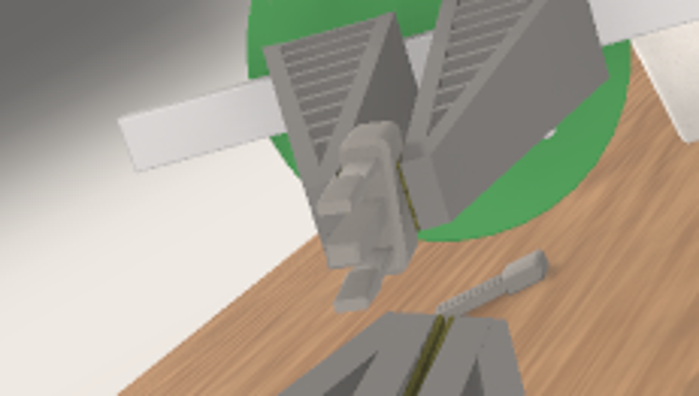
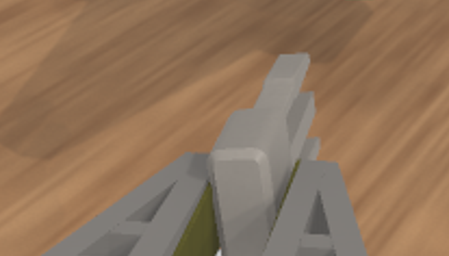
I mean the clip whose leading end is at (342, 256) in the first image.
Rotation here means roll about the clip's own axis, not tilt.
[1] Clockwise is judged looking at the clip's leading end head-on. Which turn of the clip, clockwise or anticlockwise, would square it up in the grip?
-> anticlockwise
